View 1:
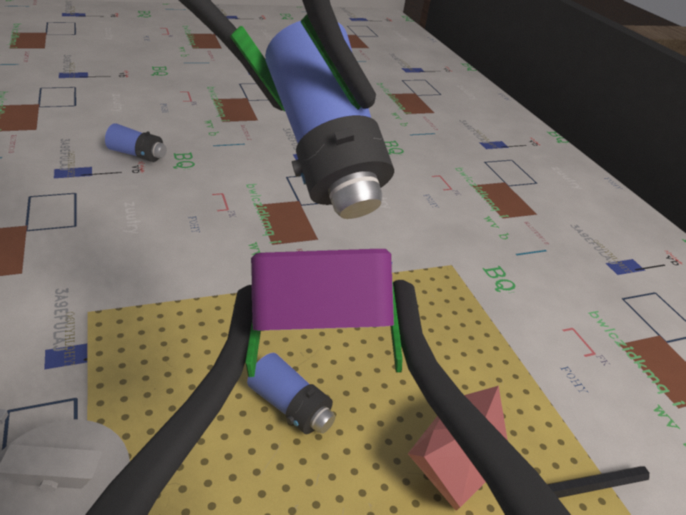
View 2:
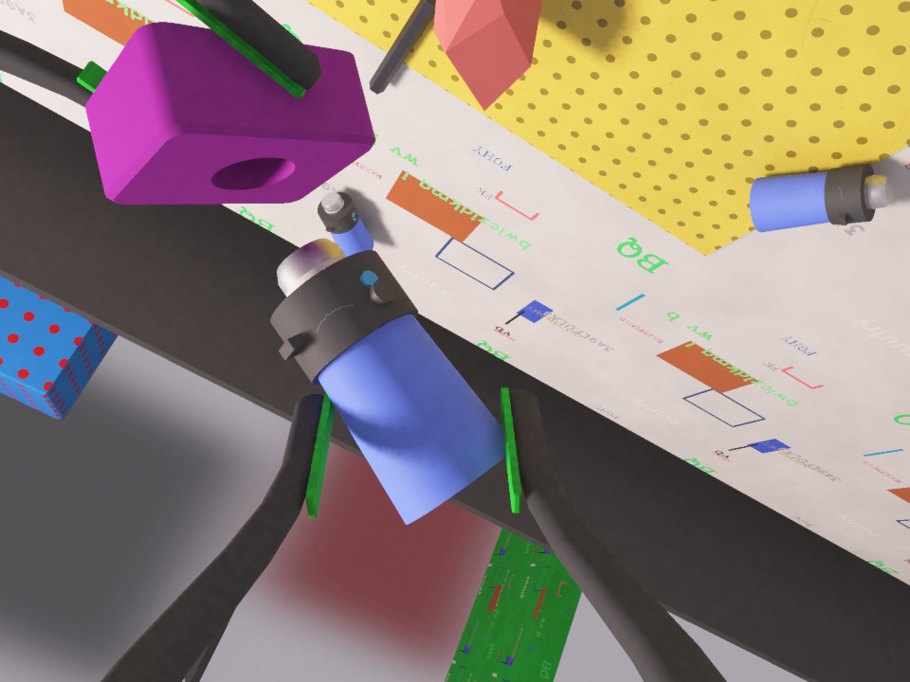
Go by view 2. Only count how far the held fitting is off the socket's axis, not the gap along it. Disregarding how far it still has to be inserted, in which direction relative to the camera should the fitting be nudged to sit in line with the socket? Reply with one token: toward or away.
toward

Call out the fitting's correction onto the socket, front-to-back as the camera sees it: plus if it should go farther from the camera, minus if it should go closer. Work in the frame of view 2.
-14.5 mm

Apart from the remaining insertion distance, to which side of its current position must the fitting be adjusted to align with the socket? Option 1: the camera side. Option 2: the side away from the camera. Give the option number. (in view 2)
1

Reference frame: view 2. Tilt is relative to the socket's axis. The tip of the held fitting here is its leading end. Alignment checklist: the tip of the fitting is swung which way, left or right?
left

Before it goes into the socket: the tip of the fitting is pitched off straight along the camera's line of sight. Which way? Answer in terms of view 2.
Away from the lens

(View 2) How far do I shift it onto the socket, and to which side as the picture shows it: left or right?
4.9 mm to the left
